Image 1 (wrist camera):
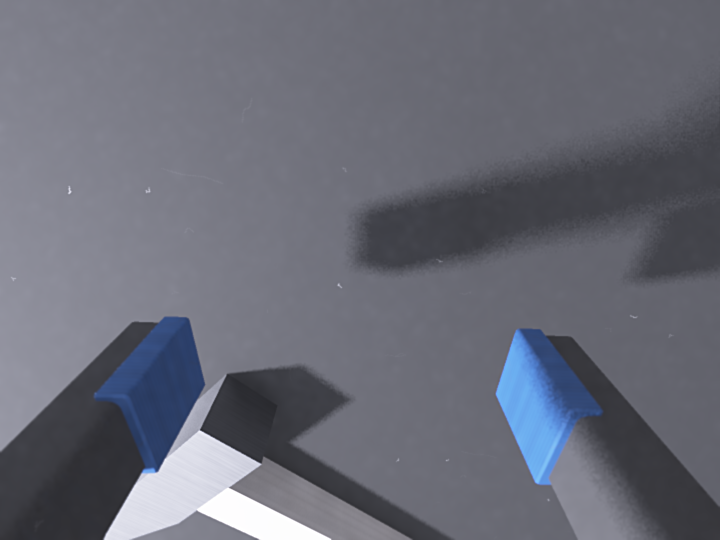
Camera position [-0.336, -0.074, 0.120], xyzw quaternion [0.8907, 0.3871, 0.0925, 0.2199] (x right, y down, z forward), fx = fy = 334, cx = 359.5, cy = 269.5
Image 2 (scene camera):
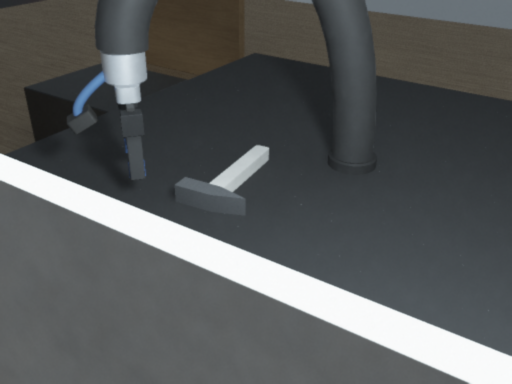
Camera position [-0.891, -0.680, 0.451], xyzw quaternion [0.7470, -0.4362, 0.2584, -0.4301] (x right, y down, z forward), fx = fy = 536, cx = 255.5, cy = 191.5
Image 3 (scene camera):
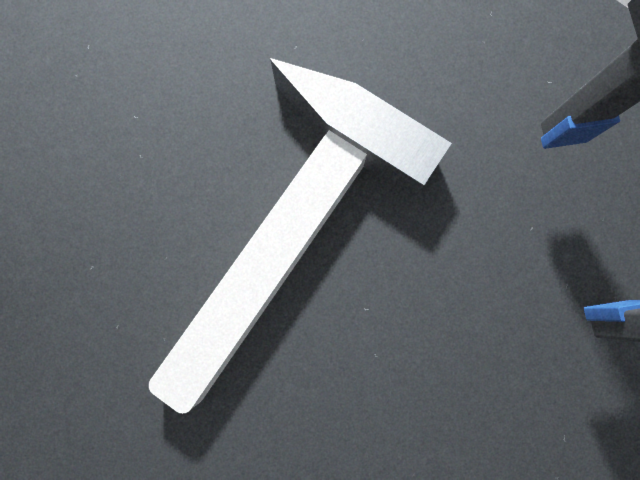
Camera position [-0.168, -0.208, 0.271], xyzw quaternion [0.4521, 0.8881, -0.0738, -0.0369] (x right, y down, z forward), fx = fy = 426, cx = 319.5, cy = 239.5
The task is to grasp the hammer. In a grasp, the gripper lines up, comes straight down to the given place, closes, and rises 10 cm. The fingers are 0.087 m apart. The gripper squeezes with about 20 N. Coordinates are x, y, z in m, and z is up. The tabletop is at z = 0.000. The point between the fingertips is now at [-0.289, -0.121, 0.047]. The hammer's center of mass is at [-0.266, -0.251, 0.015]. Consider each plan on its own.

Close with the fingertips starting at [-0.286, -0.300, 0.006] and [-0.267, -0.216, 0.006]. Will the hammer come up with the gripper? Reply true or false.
false

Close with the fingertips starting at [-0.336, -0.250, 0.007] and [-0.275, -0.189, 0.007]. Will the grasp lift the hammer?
No

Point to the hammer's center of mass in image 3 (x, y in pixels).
[357, 143]
